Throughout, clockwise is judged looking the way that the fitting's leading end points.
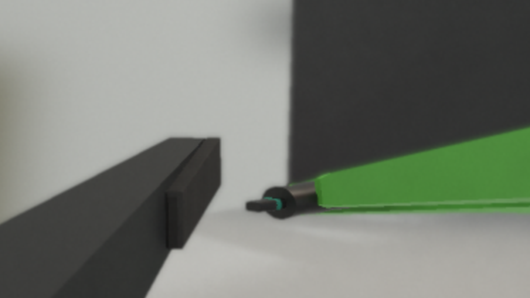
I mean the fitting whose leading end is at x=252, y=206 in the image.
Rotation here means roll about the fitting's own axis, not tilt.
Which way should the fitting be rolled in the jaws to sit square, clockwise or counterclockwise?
clockwise
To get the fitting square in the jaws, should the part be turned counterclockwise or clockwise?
clockwise
